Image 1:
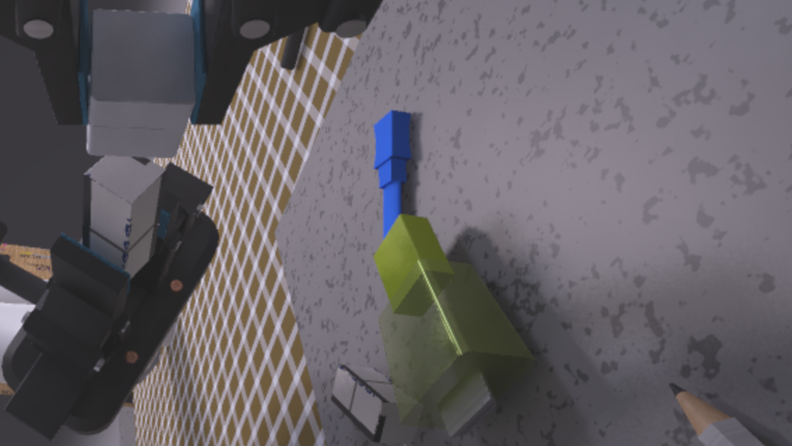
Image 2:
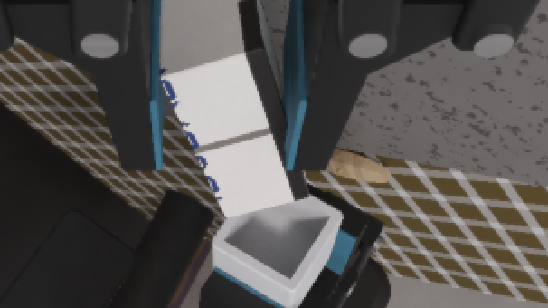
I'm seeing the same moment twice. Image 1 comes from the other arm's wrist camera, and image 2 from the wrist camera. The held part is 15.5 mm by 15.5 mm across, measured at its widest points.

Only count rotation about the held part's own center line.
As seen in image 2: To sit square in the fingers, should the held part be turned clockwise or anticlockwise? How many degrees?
5° clockwise
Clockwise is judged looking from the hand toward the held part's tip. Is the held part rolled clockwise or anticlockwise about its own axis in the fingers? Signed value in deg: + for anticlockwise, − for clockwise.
5
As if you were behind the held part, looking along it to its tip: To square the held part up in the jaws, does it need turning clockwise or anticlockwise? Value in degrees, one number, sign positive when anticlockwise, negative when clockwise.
-5
